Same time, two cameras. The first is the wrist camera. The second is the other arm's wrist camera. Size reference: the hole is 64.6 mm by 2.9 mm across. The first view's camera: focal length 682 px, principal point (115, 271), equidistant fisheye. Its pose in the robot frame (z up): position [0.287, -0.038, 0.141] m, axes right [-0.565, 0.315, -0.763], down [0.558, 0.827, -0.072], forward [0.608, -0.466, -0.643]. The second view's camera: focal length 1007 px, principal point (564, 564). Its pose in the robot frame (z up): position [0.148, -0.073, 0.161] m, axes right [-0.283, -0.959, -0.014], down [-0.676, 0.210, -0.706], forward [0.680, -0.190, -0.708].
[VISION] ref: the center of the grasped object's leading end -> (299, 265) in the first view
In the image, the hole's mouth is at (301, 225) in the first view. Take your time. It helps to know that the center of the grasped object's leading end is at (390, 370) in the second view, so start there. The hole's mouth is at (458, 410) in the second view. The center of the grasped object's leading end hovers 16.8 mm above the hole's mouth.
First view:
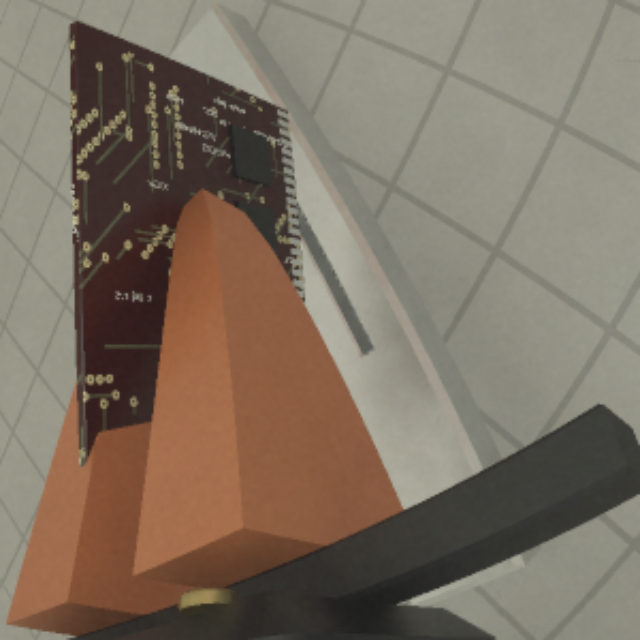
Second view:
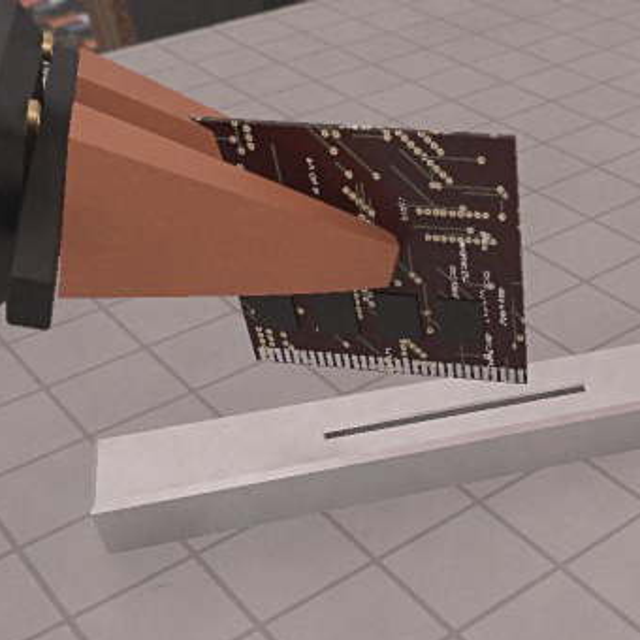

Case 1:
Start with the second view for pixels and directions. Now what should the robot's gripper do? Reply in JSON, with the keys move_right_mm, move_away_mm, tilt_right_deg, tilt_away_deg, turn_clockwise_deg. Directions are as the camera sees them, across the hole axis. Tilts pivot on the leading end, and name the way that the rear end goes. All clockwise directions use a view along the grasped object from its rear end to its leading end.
{"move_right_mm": 14.4, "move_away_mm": 5.2, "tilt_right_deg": 0, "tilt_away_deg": 2, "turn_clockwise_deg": -26}
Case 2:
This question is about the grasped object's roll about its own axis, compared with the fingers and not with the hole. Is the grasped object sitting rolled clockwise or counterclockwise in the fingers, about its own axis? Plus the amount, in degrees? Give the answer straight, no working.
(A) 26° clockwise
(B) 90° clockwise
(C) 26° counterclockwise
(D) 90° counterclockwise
A
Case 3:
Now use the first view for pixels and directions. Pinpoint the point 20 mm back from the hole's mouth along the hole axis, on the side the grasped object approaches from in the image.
(246, 213)
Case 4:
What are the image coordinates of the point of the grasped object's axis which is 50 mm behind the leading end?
(105, 233)
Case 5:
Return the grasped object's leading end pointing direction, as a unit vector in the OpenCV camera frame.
[0.74, 0.08, 0.67]
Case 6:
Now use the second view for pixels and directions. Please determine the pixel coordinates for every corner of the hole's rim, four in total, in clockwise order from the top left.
(324, 431), (583, 383), (586, 390), (325, 438)
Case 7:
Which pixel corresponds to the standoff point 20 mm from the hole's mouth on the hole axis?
(450, 339)
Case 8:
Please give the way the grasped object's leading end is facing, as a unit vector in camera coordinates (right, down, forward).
[0.01, 0.68, 0.73]
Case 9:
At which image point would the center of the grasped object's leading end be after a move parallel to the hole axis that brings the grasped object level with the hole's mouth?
(400, 430)
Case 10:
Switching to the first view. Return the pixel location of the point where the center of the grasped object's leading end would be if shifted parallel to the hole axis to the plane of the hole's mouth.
(343, 272)
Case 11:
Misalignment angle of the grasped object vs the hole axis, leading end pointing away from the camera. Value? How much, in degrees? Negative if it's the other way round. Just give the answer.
+2
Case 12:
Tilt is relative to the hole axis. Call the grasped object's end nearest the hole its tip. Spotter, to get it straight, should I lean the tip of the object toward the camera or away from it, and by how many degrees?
Toward the camera, 2°
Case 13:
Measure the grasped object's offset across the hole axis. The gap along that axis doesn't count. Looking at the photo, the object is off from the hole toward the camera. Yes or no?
Yes
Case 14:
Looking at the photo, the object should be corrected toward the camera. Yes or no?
No
